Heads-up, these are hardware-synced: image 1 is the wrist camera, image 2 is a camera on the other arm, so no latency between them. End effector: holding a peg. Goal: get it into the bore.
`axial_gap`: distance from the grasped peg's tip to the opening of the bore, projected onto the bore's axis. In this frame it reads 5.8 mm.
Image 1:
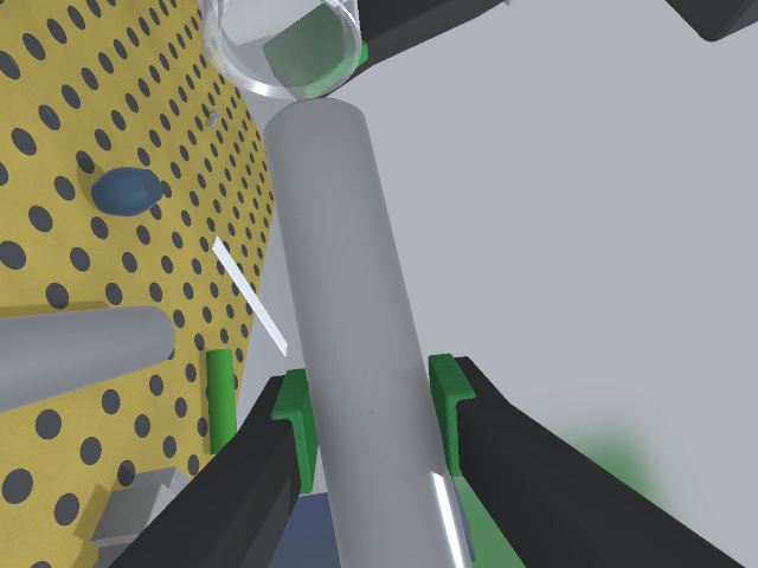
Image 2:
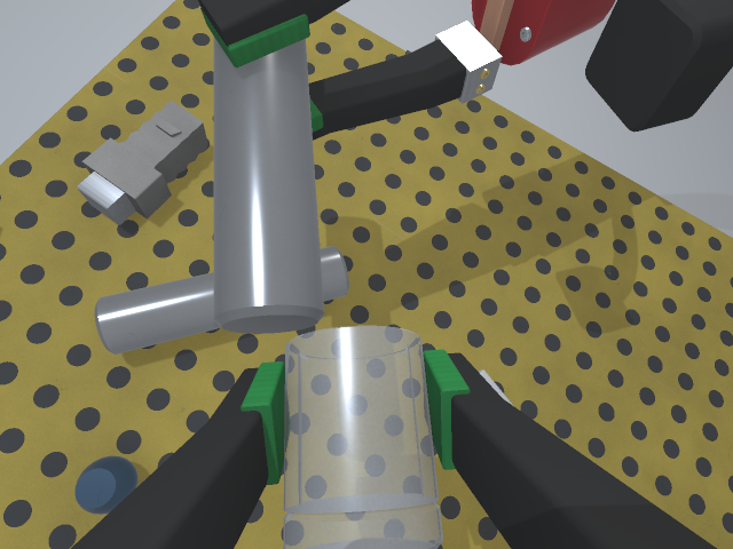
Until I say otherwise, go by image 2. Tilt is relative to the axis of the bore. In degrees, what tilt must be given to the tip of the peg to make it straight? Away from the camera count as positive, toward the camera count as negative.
-6°
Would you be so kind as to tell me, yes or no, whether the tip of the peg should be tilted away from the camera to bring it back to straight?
No
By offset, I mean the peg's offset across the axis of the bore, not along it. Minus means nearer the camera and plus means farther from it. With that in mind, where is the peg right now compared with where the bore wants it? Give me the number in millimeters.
-1 mm
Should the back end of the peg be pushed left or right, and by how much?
Right, 3°
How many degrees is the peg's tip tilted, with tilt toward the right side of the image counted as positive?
3°
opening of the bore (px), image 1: [284, 51]
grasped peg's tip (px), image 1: [314, 126]
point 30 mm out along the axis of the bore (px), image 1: [291, 163]
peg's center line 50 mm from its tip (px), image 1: [350, 295]
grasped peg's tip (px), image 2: [270, 325]
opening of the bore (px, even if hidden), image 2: [353, 344]
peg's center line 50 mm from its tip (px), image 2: [265, 161]
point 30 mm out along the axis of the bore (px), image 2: [349, 246]
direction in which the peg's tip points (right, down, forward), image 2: [0.09, 0.96, -0.27]
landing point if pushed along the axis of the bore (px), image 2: [270, 346]
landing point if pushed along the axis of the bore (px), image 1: [313, 108]
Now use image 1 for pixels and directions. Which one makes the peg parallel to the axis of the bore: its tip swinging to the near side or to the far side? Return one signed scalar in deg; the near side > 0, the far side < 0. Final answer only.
-1
